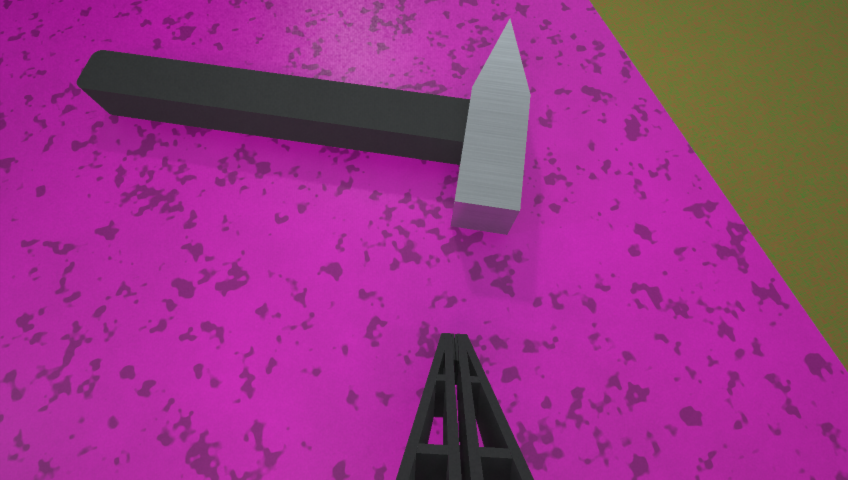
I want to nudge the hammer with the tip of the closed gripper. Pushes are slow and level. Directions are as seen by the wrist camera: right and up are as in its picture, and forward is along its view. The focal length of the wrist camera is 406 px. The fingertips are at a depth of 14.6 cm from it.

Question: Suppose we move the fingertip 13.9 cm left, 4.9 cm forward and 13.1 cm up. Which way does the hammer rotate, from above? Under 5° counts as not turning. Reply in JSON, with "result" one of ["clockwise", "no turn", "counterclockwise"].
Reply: {"result": "clockwise"}

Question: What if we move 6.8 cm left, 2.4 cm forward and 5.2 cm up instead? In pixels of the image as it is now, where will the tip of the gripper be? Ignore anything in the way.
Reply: (287, 207)
